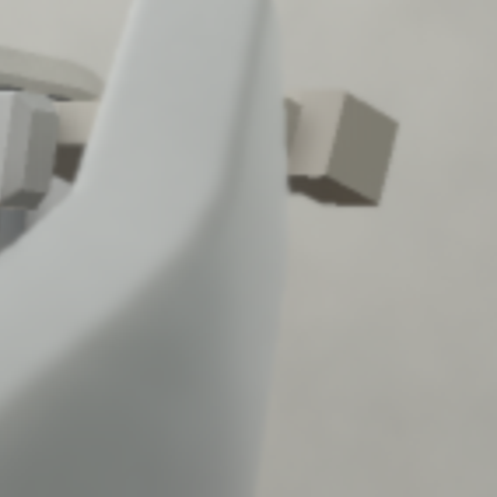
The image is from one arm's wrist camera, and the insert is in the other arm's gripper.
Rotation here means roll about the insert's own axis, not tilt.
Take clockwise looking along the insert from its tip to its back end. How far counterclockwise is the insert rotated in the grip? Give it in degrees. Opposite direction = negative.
-11.5
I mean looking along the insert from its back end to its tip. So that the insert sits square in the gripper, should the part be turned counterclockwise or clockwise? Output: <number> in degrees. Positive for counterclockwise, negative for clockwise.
-11.5
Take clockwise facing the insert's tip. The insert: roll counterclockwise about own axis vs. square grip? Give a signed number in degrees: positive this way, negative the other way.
-11.5
